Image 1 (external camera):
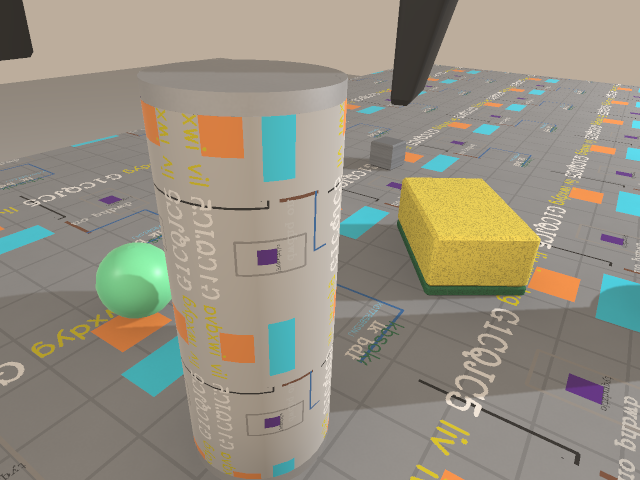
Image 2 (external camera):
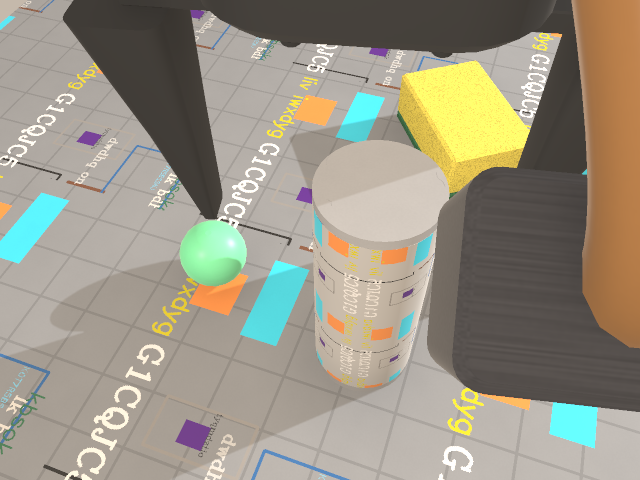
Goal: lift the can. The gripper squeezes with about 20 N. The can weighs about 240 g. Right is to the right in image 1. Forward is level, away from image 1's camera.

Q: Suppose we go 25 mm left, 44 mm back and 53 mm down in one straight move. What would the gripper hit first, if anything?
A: Nothing
